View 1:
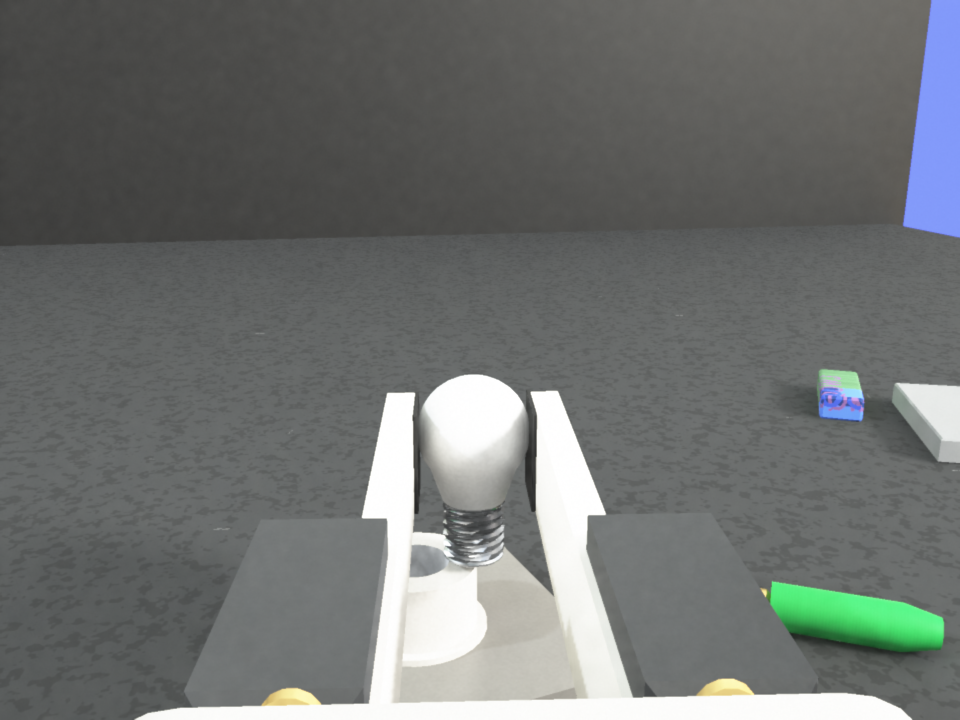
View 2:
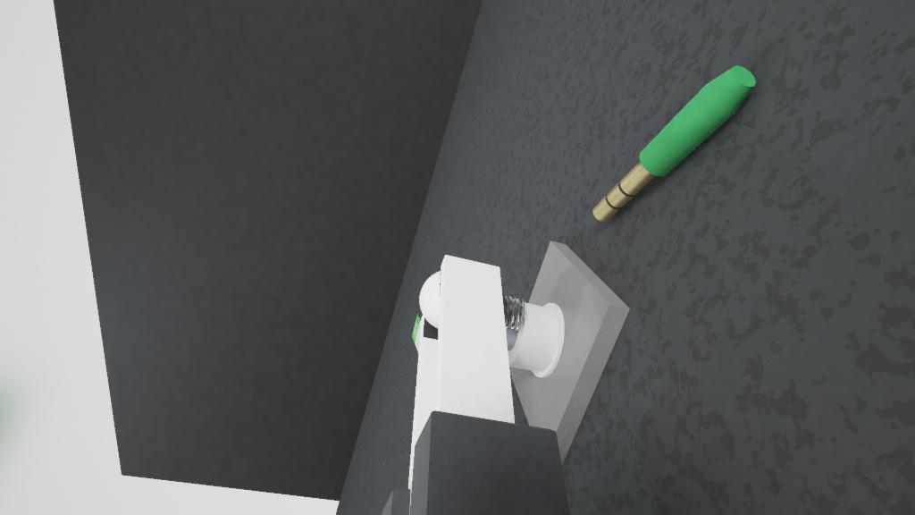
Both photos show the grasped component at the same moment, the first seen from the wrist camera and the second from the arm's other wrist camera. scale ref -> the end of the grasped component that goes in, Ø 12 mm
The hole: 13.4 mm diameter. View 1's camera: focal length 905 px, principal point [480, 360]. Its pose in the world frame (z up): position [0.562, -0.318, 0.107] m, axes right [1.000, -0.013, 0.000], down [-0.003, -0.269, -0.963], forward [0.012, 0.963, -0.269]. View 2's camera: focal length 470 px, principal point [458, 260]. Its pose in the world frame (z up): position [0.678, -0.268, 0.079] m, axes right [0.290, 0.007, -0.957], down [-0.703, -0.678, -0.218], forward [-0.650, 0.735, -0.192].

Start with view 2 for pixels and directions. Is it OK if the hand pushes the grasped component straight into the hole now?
Not yet. Move the grasped component 7.1 mm down in the image and 9.2 mm away from the camera. Then slide it straight in.
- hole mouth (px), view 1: [414, 560]
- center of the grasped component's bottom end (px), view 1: [473, 554]
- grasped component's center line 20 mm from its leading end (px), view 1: [473, 458]
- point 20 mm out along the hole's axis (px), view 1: [412, 465]
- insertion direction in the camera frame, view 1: [0.00, 0.96, 0.27]
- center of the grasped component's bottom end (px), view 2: [519, 314]
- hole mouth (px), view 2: [511, 333]
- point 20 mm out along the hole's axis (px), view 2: [460, 322]
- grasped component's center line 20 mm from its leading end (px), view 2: [465, 303]
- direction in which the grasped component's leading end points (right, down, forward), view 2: [0.96, 0.22, 0.19]
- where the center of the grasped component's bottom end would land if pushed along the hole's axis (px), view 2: [523, 315]
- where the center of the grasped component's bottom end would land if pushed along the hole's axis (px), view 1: [473, 562]
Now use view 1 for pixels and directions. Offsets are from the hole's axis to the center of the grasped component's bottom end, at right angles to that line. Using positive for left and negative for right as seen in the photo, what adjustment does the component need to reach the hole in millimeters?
+11.5 mm
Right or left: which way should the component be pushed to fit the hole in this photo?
It should be pushed to the left.
